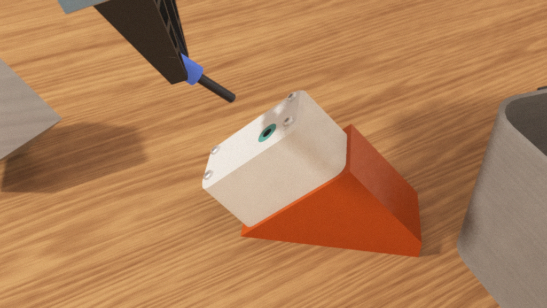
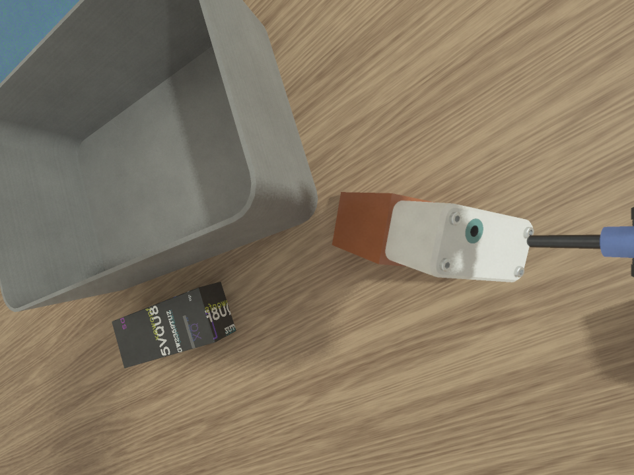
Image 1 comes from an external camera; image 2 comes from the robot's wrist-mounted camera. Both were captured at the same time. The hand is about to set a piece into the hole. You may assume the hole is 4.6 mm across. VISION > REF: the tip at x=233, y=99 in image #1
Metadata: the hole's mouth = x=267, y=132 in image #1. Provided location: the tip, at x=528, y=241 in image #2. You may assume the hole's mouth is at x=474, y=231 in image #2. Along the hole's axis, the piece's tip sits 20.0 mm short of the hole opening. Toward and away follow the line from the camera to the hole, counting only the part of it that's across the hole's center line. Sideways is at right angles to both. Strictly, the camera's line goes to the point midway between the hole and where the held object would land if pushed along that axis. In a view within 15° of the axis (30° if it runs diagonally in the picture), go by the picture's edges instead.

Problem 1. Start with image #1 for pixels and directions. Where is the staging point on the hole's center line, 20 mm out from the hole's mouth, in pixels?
x=233, y=100

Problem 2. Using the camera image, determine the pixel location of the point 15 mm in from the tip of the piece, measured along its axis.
x=203, y=80

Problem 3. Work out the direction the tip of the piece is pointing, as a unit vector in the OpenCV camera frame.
[0.75, 0.46, 0.47]

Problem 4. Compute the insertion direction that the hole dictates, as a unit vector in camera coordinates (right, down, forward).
[0.66, 0.63, 0.40]

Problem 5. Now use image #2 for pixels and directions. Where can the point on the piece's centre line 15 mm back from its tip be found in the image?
x=590, y=241

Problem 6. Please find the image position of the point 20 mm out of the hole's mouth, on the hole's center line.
x=529, y=239

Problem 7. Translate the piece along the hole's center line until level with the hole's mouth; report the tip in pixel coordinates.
x=473, y=232

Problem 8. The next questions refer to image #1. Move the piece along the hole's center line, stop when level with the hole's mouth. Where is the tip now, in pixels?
x=267, y=132

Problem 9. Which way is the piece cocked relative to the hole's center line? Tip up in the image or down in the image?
up

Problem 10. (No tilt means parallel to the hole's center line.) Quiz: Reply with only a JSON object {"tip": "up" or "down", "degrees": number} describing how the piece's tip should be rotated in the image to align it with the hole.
{"tip": "down", "degrees": 11}

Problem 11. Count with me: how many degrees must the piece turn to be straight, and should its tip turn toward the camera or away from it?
5 degrees, toward the camera.

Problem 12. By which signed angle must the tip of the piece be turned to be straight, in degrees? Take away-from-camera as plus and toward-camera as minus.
-5°

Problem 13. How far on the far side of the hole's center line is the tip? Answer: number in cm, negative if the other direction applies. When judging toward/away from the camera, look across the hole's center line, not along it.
0.05
